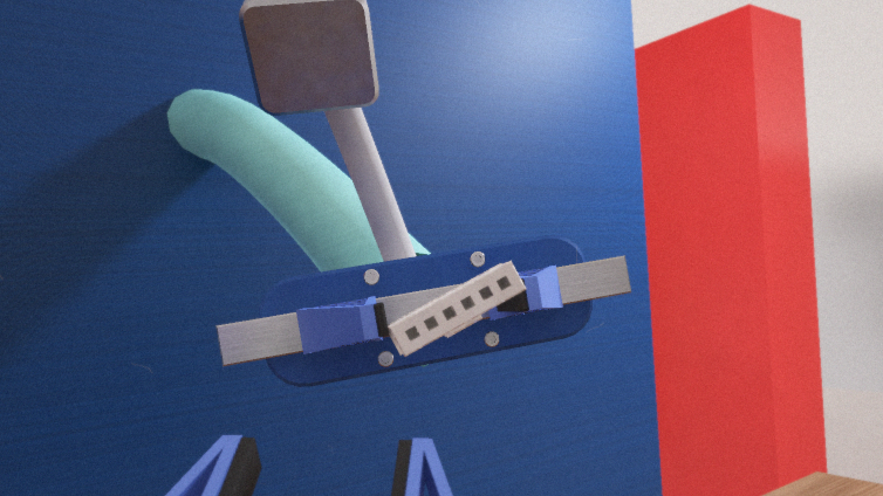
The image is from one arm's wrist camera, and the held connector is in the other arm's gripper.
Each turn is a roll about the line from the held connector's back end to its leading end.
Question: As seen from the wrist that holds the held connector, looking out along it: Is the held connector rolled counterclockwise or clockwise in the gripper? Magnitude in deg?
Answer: 19° clockwise
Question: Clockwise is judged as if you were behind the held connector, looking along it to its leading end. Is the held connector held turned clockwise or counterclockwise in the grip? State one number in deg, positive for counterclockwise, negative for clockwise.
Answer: -19
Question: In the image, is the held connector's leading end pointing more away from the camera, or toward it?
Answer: Toward
